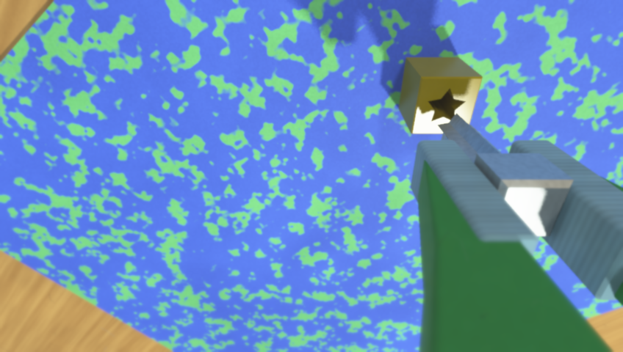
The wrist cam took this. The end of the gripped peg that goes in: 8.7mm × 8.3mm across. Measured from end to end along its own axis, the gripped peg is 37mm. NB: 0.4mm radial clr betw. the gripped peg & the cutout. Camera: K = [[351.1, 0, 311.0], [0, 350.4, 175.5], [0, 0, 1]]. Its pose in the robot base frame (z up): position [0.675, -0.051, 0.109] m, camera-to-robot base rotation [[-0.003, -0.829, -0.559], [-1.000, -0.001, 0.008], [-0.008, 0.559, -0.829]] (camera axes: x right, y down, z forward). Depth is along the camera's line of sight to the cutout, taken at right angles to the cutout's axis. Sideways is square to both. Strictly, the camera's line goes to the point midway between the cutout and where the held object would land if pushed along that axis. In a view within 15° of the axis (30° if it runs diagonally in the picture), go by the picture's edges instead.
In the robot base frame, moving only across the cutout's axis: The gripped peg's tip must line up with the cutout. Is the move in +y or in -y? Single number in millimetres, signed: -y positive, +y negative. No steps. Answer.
0
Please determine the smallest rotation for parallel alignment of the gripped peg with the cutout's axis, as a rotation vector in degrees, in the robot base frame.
[0, -4, 0]
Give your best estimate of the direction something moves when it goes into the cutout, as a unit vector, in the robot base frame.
[0.00, 0.00, -1.00]
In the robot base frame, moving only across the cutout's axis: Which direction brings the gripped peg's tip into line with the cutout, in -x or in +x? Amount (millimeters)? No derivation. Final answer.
3 mm +x
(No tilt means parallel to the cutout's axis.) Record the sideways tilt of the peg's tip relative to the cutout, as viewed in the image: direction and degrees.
Left, 3°
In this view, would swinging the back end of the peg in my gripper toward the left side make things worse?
No
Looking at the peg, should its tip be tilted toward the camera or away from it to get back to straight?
toward
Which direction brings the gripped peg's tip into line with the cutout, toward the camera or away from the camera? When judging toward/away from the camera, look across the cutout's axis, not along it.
Toward
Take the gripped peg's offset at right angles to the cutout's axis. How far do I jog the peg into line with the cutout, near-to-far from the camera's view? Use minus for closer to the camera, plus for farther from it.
-2 mm
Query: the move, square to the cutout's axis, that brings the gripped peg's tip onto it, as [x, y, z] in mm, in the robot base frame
[2.7, -0.1, 0.0]
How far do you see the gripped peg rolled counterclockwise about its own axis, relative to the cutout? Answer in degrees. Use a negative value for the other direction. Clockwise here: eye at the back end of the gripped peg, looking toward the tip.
0
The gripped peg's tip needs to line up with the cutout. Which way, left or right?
Right
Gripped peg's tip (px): (452, 129)
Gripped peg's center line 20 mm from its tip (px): (486, 166)
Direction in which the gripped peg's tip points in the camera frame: [0.00, -0.49, 0.87]
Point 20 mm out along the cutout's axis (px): (473, 142)
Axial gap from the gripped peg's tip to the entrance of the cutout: 8 mm
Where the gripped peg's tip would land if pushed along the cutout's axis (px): (443, 116)
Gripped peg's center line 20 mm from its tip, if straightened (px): (484, 172)
